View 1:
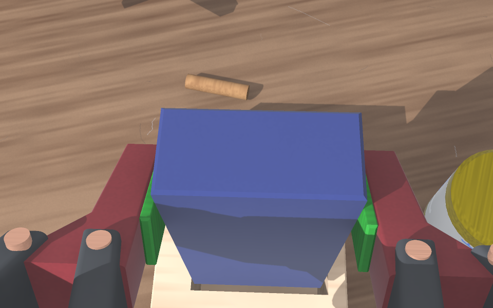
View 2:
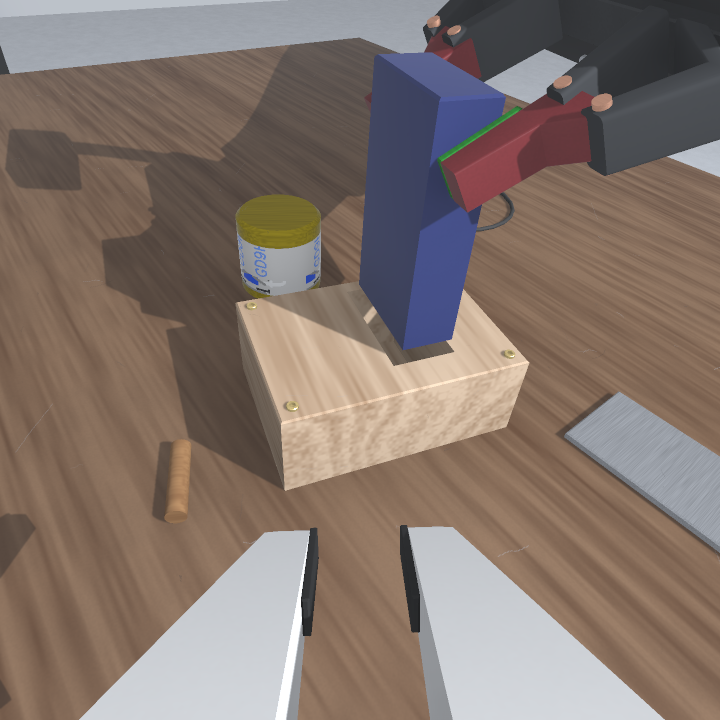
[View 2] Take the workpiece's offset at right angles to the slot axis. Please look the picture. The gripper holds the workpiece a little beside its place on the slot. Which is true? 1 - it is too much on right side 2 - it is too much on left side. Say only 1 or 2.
1

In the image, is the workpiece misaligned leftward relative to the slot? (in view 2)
No
